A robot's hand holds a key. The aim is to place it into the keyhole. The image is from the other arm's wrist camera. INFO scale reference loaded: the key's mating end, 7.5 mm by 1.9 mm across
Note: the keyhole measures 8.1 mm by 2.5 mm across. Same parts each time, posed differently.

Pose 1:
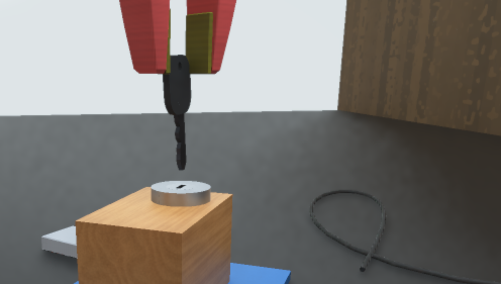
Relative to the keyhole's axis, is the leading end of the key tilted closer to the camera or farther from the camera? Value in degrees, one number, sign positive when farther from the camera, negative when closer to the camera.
1
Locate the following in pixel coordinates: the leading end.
[181, 169]

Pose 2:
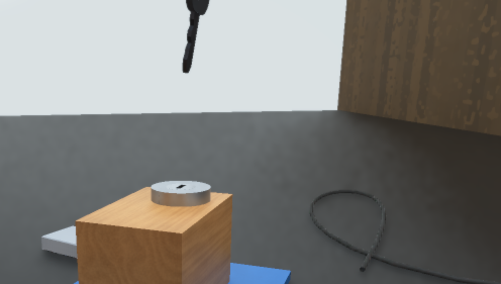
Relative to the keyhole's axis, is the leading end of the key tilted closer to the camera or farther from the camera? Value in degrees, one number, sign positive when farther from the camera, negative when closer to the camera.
-3
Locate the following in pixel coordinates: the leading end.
[185, 72]

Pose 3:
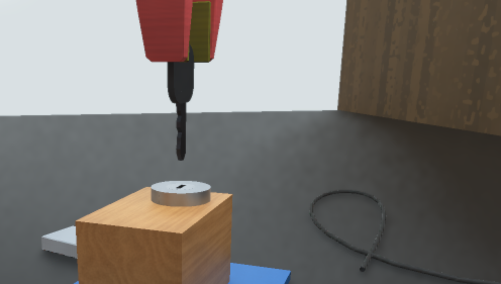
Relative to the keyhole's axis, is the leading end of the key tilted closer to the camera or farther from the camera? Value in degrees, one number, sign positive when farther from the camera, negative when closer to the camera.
0
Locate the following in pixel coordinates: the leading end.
[180, 160]

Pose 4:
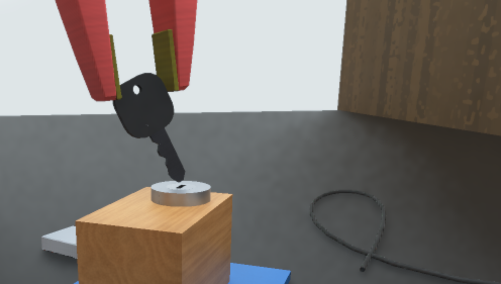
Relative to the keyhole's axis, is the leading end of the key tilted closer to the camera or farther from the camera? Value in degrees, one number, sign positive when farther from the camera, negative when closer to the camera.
5
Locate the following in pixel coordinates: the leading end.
[180, 181]

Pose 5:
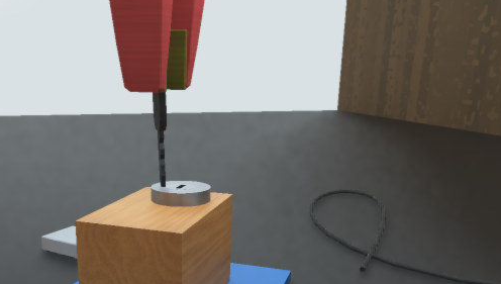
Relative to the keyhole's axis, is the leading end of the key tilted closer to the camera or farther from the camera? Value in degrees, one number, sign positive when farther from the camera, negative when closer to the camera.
-2
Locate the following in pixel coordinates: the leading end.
[163, 186]

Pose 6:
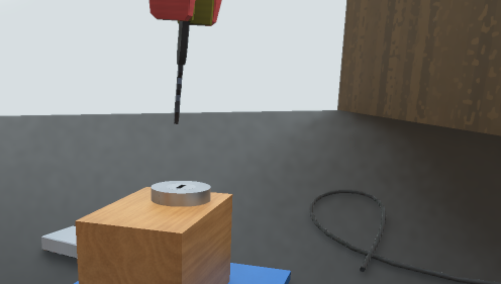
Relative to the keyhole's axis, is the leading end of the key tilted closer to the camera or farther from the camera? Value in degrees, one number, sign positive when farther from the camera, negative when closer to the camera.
2
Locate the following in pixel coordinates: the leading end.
[175, 123]

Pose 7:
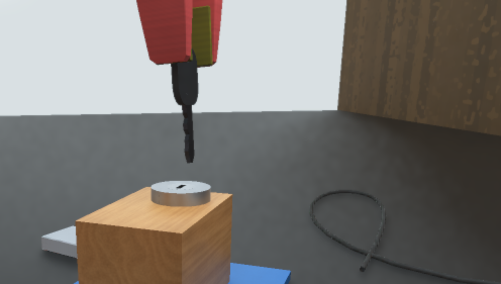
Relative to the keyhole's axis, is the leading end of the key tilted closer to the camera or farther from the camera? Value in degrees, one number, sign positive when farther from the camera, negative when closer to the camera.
-5
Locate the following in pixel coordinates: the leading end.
[189, 162]

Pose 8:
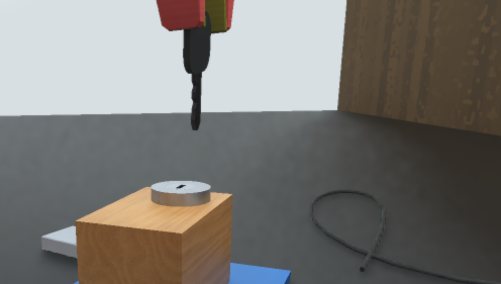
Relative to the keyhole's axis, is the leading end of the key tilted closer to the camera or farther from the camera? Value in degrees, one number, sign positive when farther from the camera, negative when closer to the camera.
7
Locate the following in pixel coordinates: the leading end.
[195, 129]
